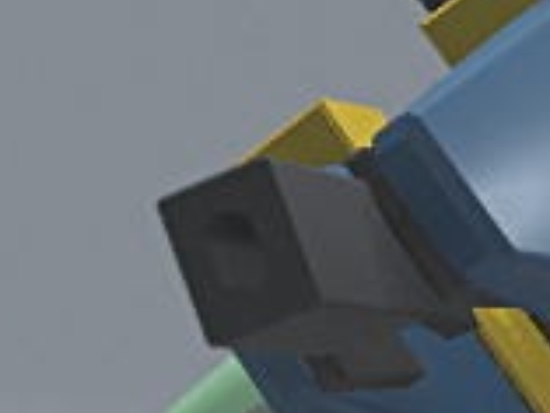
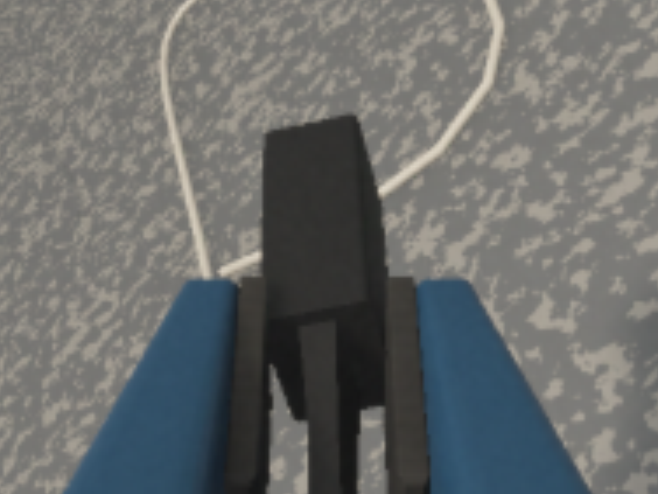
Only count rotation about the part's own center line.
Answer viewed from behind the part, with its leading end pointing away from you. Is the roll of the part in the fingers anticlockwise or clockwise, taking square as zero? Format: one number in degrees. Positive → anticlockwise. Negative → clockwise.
+14
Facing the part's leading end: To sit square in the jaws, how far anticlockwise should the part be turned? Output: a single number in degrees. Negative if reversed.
+14
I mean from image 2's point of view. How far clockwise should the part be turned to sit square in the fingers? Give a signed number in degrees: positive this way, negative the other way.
+14
